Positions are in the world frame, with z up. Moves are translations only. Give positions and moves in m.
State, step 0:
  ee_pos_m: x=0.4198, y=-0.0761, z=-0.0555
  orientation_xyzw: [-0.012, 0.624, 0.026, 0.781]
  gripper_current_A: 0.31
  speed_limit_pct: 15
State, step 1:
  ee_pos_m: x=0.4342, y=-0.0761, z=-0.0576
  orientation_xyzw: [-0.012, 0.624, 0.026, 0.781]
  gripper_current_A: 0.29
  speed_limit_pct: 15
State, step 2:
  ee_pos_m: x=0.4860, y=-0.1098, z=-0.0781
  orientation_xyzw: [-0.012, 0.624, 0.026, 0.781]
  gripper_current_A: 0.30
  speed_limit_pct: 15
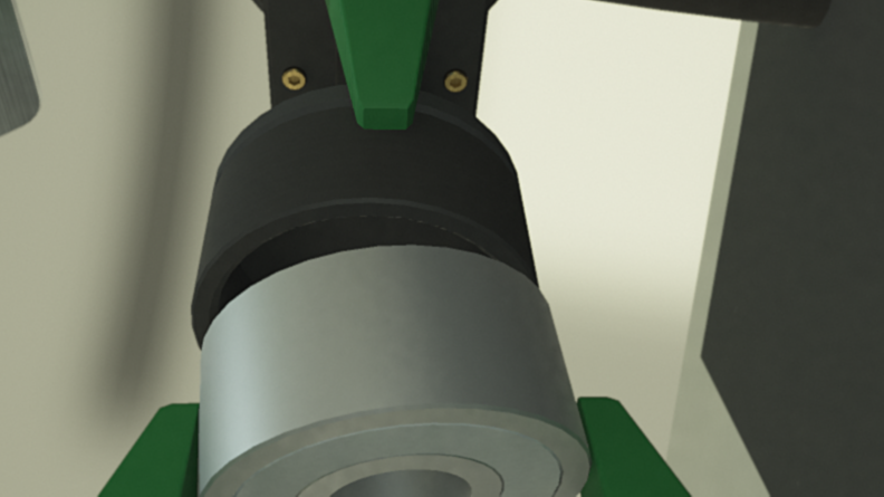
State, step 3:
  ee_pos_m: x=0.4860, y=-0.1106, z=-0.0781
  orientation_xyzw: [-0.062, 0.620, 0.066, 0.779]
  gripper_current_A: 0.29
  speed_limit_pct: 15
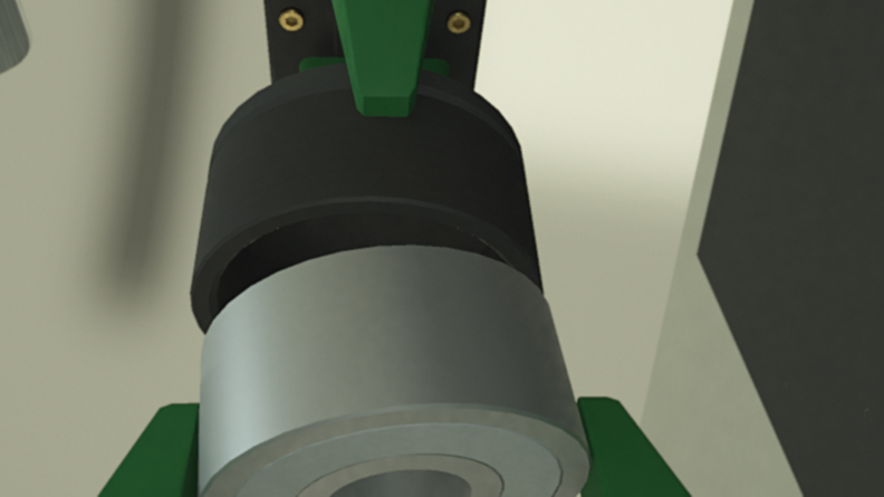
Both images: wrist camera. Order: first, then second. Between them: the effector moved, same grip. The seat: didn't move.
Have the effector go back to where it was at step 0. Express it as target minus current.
x=-0.0662, y=0.0345, z=0.0226
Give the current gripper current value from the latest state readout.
0.29 A
